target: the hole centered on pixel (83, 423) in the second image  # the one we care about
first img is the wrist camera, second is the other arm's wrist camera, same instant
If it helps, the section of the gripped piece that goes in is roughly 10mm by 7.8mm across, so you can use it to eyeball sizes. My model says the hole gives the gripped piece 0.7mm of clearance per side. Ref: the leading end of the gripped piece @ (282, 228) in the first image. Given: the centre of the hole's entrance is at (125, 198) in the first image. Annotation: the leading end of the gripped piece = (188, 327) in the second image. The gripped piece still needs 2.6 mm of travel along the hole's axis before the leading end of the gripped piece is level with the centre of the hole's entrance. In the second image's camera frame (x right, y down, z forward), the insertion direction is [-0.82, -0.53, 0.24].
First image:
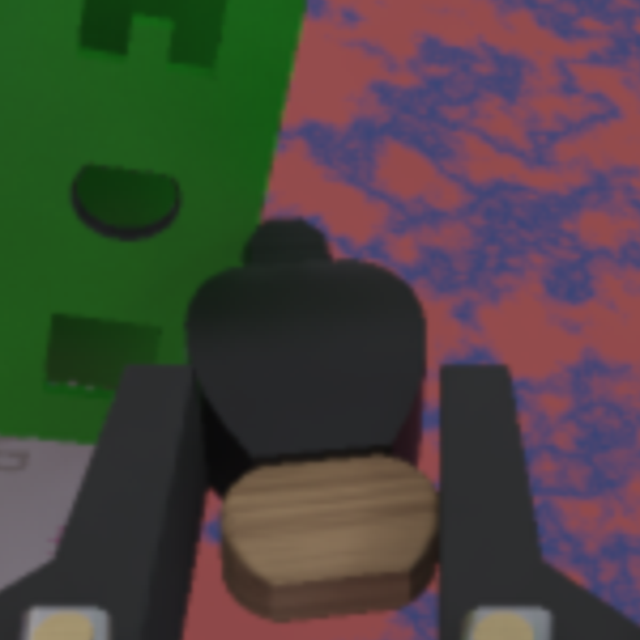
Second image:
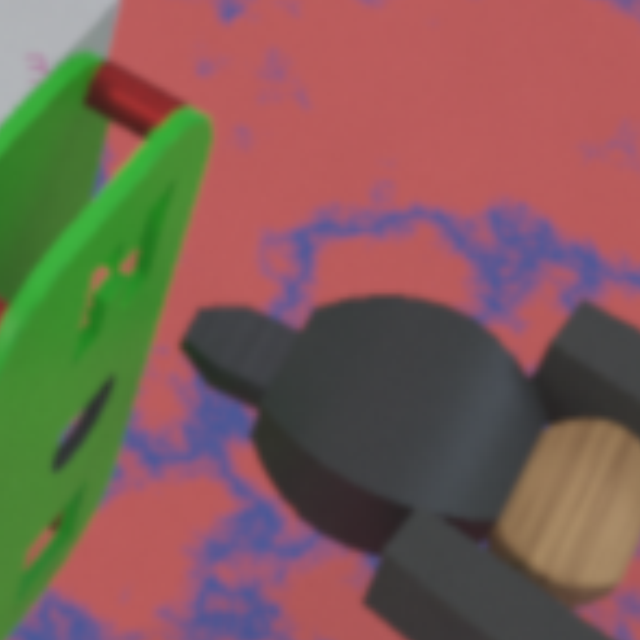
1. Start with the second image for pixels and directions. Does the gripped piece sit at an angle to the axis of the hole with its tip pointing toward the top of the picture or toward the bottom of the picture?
down
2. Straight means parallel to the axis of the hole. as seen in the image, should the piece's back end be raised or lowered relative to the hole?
it should be lowered.
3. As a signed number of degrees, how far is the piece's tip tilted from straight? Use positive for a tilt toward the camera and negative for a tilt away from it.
+4°
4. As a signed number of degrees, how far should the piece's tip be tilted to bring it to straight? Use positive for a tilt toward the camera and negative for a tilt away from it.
-4°
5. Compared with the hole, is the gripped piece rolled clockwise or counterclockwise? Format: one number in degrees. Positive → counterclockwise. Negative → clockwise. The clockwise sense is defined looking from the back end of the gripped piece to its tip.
11
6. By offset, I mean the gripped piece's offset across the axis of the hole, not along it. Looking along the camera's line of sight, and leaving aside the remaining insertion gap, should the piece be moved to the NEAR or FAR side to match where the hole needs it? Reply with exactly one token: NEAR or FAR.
NEAR
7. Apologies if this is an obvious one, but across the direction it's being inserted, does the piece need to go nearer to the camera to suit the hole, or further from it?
nearer
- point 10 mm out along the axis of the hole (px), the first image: (118, 252)
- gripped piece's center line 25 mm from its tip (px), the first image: (306, 379)
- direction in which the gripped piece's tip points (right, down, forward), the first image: [-0.18, -0.61, 0.78]
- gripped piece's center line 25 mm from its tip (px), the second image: (393, 427)
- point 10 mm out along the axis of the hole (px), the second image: (161, 471)
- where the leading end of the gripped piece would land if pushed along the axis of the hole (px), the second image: (168, 315)
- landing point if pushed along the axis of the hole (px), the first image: (282, 214)
